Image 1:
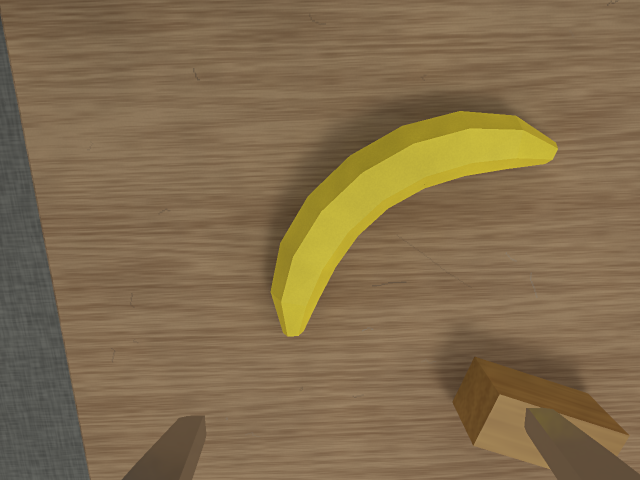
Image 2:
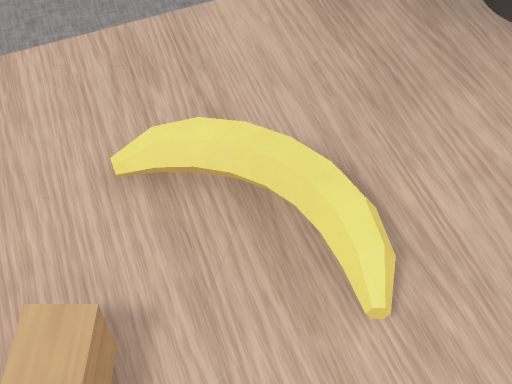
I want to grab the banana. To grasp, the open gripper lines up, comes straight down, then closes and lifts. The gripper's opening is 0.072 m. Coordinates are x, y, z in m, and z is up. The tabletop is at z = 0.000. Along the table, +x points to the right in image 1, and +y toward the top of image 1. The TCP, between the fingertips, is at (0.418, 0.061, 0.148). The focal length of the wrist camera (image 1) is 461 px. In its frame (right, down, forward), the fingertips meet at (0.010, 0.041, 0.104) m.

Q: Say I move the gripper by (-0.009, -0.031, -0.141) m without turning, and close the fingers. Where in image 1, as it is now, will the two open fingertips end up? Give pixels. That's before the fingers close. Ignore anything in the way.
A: (252, 304) and (386, 301)

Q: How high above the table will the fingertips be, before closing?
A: 0.007 m

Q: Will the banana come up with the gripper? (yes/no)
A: yes
